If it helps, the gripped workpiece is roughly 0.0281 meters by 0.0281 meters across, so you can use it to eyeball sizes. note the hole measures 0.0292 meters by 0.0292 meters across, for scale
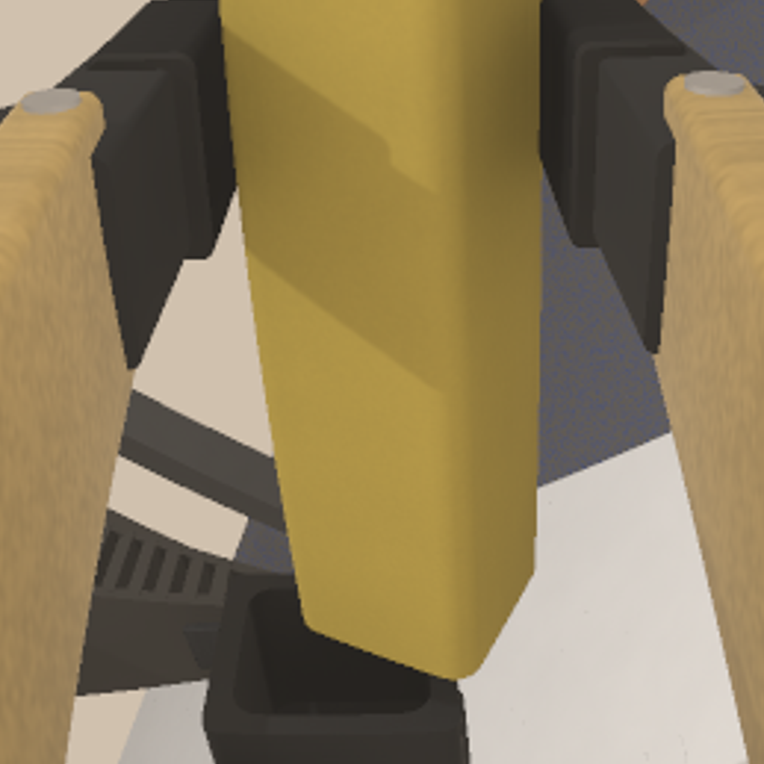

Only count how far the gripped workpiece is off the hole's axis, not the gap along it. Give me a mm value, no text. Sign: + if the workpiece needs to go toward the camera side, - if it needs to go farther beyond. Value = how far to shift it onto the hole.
1
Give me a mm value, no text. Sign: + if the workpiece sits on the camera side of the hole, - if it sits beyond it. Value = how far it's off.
-1
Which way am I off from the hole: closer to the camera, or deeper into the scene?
Deeper into the scene.
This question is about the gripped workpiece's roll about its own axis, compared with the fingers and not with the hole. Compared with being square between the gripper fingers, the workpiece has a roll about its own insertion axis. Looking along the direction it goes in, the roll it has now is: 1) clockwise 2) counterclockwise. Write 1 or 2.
1
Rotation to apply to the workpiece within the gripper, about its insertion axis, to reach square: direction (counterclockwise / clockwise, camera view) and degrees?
counterclockwise, 28°
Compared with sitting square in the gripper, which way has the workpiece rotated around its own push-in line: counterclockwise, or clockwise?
It has rotated clockwise, by 28 degrees.
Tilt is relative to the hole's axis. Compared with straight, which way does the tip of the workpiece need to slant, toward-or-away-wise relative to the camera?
Toward the camera
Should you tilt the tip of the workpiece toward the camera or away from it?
toward
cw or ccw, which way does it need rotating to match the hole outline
ccw
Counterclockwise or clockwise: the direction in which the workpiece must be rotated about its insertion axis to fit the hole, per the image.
counterclockwise
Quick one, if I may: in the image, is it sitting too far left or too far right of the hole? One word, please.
right
